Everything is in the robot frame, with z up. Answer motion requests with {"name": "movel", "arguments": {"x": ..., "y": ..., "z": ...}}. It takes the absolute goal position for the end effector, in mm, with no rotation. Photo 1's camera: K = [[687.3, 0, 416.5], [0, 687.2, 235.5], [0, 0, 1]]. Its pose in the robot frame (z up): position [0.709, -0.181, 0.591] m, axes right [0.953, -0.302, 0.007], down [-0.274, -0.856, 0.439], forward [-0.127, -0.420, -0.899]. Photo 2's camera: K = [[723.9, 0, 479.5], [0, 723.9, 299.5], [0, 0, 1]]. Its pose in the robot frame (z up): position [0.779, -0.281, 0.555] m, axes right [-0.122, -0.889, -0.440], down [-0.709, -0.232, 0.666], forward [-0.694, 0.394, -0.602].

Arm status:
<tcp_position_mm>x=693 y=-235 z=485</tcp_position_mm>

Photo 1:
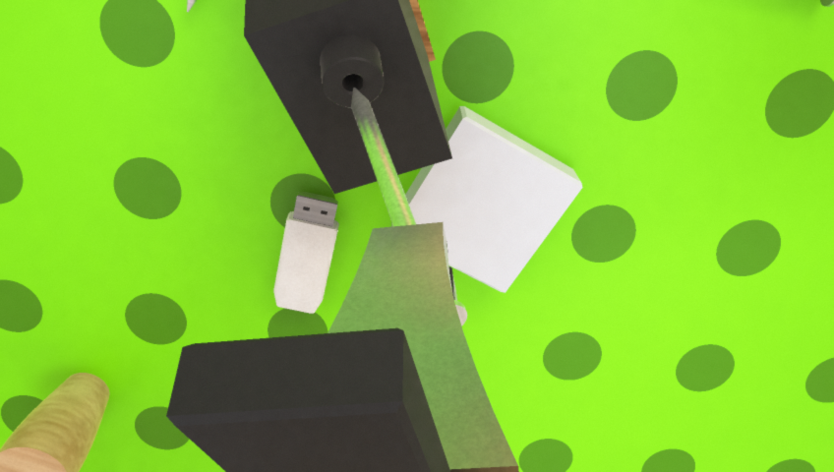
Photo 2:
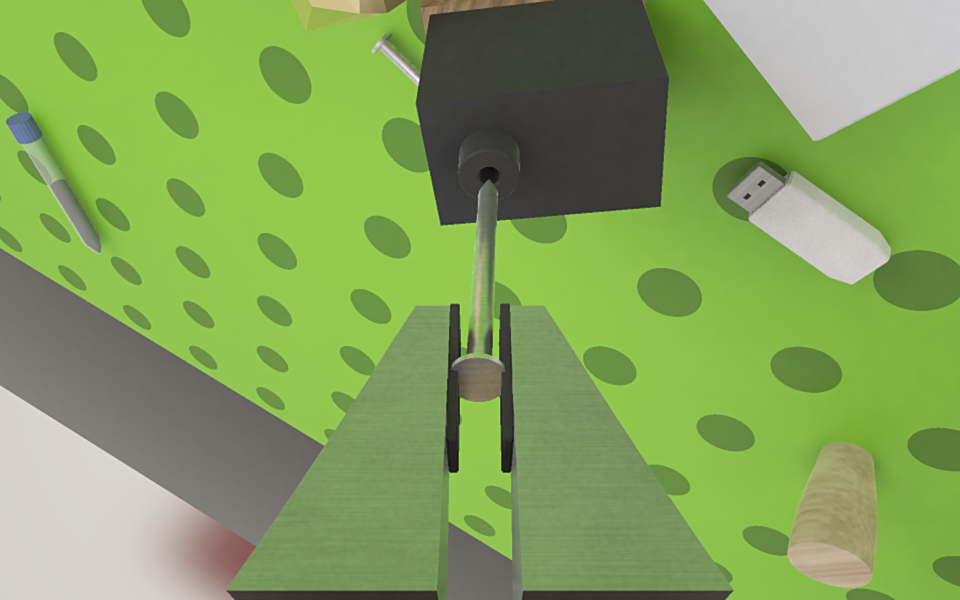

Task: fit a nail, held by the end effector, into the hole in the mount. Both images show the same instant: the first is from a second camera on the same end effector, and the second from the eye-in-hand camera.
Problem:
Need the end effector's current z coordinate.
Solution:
485 mm
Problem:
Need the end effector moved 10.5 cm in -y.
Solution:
{"name": "movel", "arguments": {"x": 693, "y": -340, "z": 485}}
